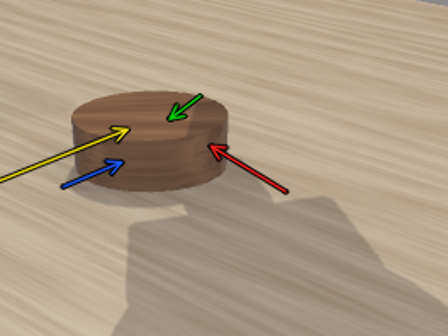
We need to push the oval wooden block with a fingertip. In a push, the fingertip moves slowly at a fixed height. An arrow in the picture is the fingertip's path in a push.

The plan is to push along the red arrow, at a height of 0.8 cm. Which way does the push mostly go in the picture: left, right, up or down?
left

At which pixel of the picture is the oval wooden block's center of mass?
(149, 139)

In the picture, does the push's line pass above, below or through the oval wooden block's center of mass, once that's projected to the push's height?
Above it

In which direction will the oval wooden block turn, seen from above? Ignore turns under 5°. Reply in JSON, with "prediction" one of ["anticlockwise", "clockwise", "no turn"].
{"prediction": "anticlockwise"}
